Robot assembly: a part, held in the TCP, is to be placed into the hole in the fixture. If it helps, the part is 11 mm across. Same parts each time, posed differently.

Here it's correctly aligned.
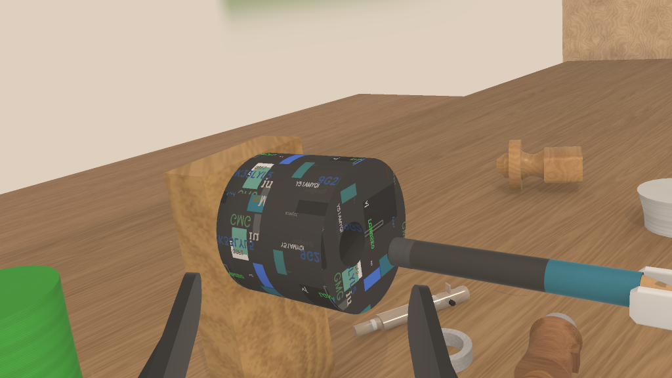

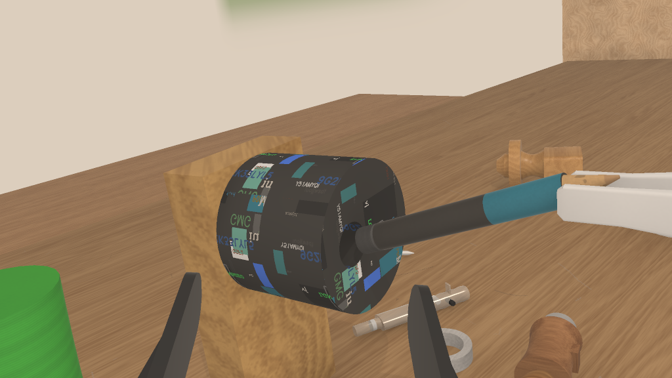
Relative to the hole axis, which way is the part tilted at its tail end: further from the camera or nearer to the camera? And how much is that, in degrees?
Nearer, 9°

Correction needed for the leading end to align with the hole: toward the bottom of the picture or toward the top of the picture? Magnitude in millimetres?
Down, 2.0 mm

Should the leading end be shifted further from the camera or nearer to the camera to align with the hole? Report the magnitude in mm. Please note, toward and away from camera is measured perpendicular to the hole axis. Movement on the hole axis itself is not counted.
Nearer, 4.0 mm
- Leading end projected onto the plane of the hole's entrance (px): [358, 240]

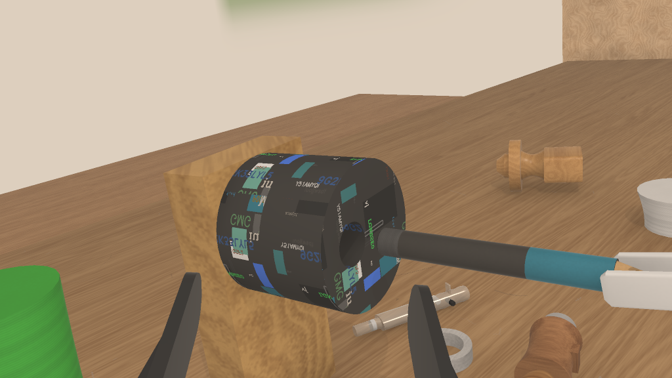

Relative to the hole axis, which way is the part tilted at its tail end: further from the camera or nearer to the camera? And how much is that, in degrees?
0°

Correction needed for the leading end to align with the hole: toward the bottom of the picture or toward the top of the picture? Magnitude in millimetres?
Down, 3.1 mm

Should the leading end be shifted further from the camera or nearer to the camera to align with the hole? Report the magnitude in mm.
Nearer, 4.2 mm
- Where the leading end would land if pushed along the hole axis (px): [359, 237]
